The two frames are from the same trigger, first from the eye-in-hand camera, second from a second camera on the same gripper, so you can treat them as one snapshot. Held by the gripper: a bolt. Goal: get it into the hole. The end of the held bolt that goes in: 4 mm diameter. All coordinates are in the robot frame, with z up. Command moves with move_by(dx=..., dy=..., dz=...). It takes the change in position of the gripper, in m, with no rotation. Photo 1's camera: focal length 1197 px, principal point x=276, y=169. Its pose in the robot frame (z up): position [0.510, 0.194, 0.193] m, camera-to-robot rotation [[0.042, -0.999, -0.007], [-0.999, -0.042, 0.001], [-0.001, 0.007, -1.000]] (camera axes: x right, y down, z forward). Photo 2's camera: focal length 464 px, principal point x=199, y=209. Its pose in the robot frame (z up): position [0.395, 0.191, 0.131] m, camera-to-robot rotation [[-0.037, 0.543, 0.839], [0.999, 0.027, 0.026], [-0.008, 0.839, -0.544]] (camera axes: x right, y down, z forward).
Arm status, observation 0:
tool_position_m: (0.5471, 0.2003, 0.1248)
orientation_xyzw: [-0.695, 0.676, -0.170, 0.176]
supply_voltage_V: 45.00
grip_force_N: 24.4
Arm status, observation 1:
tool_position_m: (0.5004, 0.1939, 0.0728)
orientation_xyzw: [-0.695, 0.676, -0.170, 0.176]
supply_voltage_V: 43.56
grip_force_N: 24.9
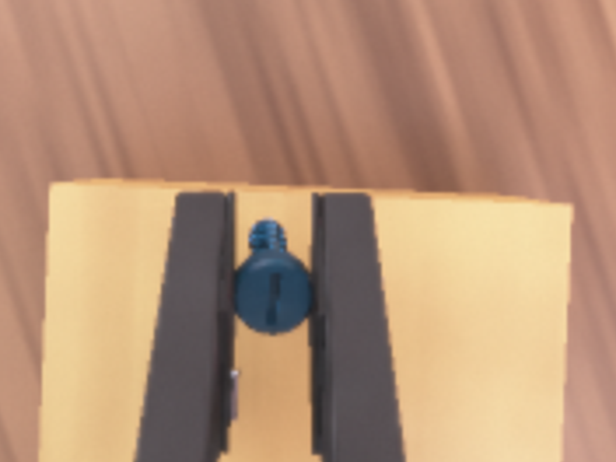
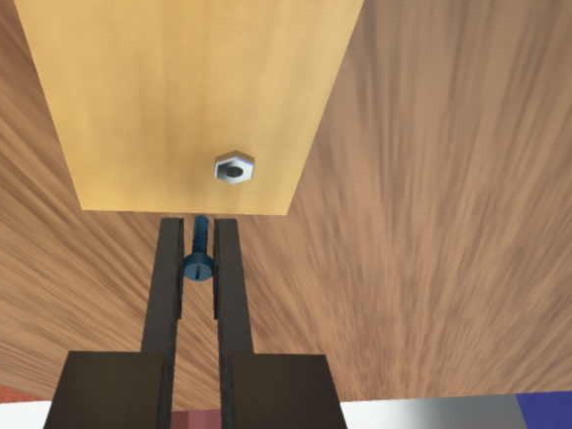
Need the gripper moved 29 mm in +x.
move_by(dx=0.0290, dy=0.0000, dz=0.0000)
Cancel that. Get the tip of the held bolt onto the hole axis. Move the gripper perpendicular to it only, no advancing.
move_by(dx=-0.0182, dy=0.0072, dz=0.0000)
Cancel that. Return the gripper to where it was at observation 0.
move_by(dx=0.0467, dy=0.0064, dz=0.0520)
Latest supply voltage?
43.56 V
